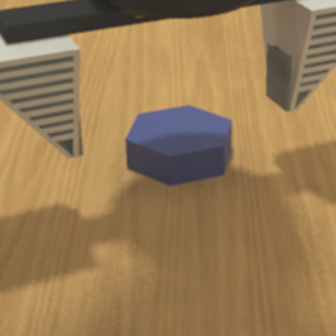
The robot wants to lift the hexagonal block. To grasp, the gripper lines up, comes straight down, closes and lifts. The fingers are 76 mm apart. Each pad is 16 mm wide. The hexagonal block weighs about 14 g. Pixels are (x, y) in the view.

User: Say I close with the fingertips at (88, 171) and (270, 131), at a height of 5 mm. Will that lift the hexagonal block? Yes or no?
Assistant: Yes
